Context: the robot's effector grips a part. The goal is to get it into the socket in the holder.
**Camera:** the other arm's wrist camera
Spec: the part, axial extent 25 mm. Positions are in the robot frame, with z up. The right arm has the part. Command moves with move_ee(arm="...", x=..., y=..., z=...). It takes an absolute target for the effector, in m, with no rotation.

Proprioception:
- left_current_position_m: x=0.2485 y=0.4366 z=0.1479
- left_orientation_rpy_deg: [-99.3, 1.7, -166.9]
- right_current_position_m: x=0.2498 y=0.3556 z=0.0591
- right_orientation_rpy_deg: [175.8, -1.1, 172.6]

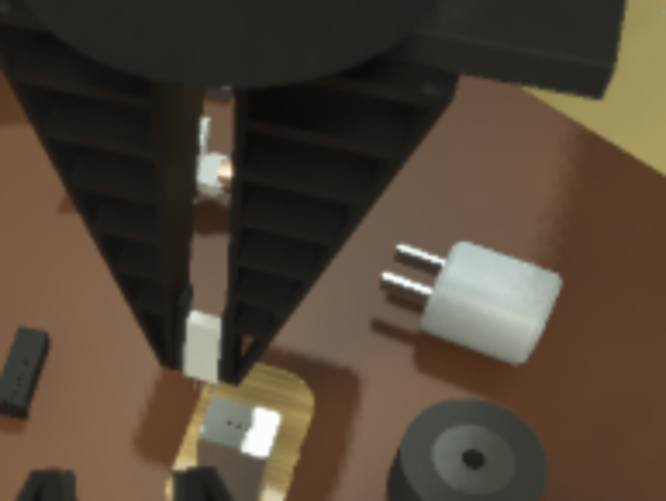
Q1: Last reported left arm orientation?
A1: [-99.3, 1.7, -166.9]

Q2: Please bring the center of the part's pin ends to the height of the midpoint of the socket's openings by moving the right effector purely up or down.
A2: move_ee(arm="right", x=0.2498, y=0.3556, z=0.0513)
